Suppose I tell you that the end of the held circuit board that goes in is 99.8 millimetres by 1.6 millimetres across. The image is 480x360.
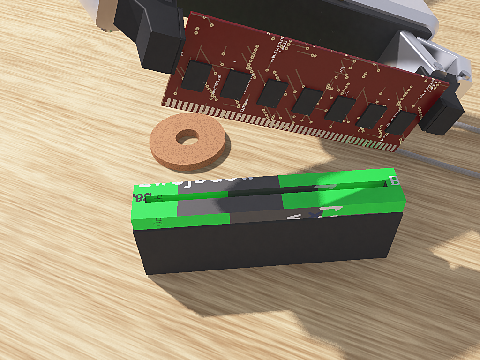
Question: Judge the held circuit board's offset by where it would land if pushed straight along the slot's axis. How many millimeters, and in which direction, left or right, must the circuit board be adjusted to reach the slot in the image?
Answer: 7.1 mm, left

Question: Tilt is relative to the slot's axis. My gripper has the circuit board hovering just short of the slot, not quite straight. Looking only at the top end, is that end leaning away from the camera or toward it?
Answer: Away from the camera.

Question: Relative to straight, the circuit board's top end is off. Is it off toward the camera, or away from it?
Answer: away

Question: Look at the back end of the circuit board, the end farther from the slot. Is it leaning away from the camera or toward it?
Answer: Away

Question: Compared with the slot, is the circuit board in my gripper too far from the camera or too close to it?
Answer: It's too far from the camera.

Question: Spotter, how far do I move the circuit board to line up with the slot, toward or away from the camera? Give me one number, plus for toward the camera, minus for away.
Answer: +8.1 mm

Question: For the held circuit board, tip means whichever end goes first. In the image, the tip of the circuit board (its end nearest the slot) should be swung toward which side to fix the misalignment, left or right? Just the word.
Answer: right

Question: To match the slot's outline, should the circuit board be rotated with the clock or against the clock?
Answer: with
